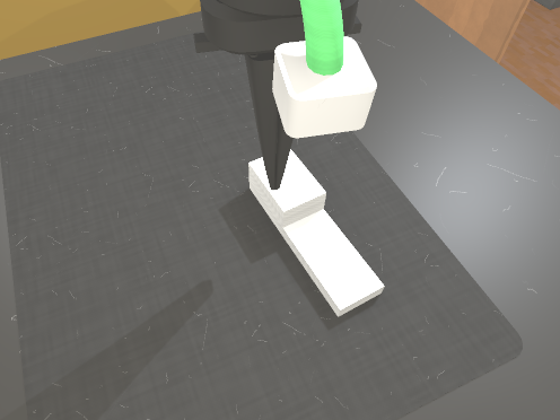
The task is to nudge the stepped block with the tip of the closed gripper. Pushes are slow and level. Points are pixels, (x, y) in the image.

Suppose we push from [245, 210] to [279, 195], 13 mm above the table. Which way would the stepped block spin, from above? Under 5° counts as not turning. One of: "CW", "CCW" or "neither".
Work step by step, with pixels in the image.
In the image, it goes mostly right.
The center of mass is at [299, 211].
The push's line passes above the center of mass.
Pushing right, above the center of mass, turns it clockwise.
Answer: CW
